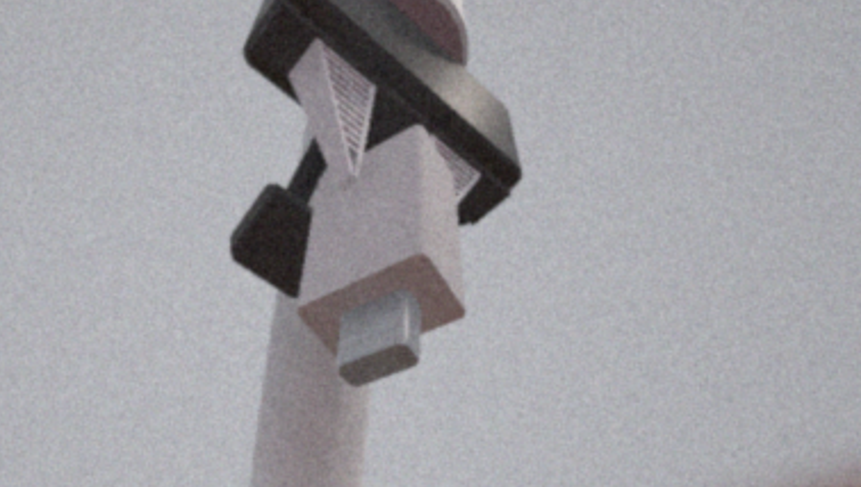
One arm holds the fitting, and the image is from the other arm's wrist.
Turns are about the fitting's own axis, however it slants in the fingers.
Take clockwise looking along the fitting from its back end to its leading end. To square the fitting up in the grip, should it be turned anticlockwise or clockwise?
clockwise
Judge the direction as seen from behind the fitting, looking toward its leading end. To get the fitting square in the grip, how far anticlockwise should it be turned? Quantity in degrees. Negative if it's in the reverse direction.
-18
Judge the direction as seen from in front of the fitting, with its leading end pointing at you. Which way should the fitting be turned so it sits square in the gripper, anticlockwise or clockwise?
anticlockwise
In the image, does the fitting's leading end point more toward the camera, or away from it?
toward
